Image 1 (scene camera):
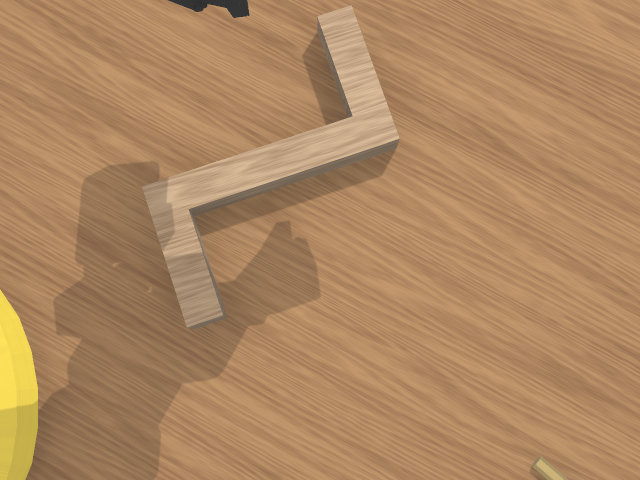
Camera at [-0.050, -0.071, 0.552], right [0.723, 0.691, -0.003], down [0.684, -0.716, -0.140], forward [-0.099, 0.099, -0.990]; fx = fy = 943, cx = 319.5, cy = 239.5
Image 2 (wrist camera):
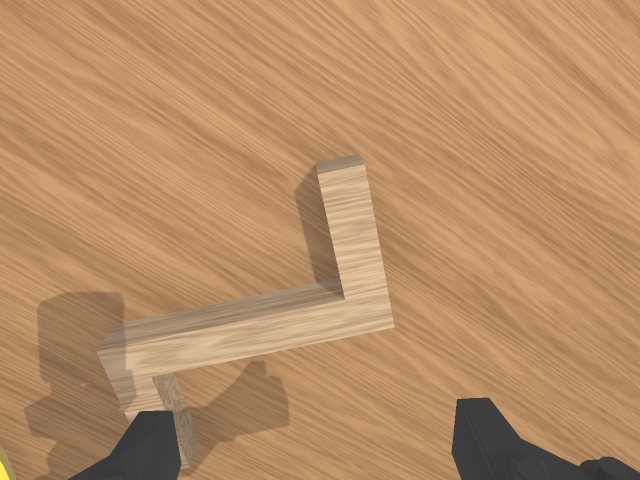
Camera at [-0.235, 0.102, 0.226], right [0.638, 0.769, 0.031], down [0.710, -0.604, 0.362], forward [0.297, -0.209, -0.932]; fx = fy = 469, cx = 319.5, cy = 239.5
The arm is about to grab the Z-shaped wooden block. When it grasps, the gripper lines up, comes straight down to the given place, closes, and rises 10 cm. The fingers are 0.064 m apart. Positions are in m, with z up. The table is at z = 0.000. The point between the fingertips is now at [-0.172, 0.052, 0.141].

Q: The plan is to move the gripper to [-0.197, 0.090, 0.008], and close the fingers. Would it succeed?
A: No.

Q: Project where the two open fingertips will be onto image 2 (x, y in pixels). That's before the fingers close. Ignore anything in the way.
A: [268, 145] and [405, 141]

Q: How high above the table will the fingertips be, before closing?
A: 0.008 m
